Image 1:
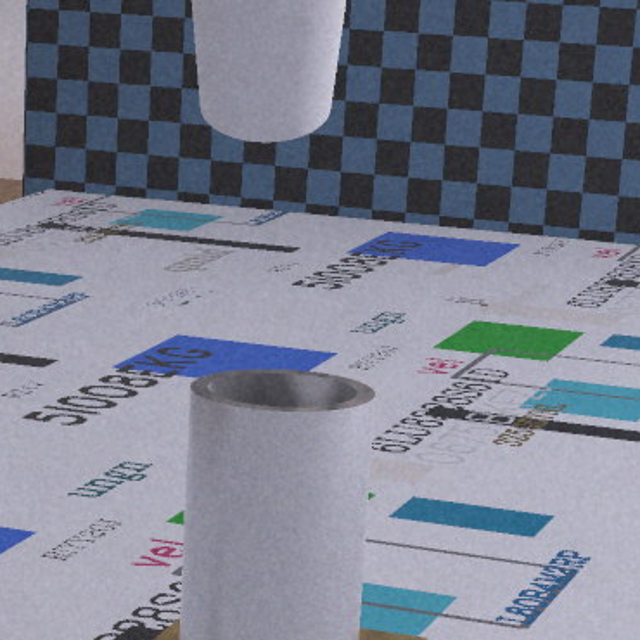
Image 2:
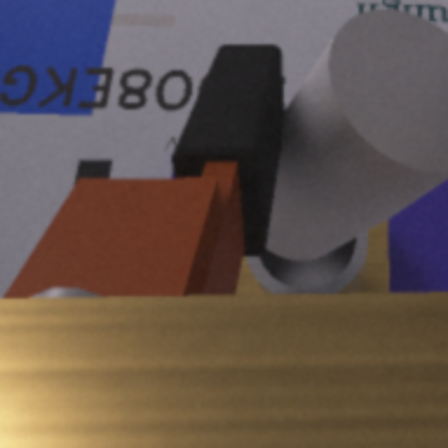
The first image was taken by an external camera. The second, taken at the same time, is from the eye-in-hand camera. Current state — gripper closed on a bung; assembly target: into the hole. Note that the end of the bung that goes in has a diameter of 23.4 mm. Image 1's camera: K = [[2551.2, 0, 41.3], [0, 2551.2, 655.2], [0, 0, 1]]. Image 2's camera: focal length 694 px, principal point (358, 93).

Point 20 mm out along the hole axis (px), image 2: (301, 214)
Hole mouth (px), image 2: (306, 237)
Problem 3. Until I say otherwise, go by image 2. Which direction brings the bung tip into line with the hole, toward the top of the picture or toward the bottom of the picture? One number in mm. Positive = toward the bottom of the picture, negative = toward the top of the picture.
-5.1
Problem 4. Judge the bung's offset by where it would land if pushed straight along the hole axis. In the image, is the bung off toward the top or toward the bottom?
Bottom
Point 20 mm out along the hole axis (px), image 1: (289, 264)
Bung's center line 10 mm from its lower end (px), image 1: (267, 49)
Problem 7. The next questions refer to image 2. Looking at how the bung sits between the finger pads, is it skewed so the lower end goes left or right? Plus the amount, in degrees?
Left, 25°
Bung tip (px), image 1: (265, 105)
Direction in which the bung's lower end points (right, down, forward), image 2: [-0.44, 0.49, 0.75]
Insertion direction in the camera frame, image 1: [-0.02, 0.94, 0.33]
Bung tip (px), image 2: (295, 205)
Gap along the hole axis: 44.3 mm
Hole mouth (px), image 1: (282, 389)
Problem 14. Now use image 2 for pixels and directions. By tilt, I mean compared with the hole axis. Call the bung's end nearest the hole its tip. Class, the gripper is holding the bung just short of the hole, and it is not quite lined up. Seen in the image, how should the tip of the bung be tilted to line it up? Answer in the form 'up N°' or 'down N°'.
up 7°
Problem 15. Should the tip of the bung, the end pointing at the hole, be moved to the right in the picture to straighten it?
Yes
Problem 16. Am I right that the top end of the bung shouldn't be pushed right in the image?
Yes
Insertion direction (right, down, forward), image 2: [-0.02, 0.43, 0.90]
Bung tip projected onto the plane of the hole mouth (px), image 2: (307, 259)
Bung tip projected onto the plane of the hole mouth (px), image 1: (251, 386)
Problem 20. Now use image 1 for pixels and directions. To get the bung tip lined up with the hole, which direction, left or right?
Right
